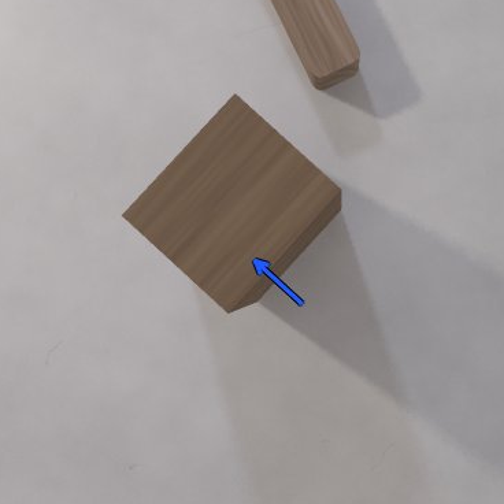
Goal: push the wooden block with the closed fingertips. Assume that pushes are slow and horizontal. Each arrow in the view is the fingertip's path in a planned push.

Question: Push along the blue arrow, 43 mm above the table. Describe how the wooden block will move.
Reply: It slides, and turns clockwise by about 5° (seen from above).
